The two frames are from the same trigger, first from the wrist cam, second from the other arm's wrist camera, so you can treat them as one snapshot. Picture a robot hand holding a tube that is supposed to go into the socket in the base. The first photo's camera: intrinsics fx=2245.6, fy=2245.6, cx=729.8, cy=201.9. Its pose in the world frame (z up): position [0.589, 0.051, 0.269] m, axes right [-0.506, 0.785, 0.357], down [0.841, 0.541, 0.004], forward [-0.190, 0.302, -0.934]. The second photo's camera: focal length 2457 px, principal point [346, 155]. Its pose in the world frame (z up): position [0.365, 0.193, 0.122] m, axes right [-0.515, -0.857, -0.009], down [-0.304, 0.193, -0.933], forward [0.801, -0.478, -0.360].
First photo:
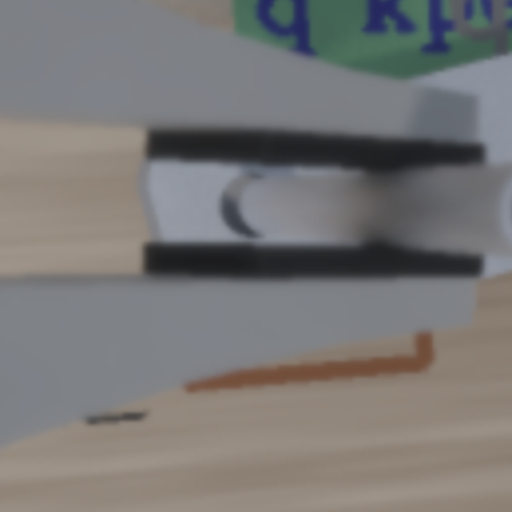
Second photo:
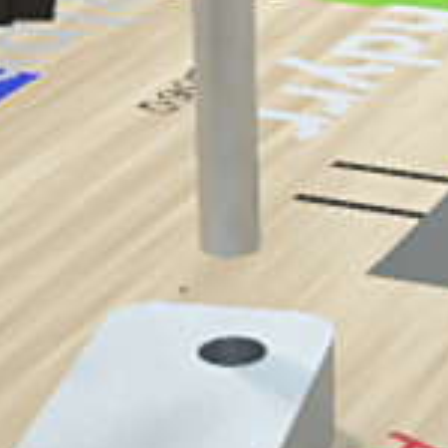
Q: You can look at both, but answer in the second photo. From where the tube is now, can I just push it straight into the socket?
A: Yes. It's lined up and straight, so guide it straight in.
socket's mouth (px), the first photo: [252, 205]
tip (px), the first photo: [269, 205]
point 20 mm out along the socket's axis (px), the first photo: [282, 206]
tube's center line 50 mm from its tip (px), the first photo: [363, 207]
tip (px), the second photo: [230, 245]
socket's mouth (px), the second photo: [232, 351]
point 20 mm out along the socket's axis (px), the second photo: [227, 170]
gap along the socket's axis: 11.8 mm
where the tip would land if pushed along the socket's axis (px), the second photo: [232, 351]
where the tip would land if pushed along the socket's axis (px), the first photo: [251, 205]
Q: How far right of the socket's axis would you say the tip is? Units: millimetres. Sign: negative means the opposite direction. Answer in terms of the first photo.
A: -0.1
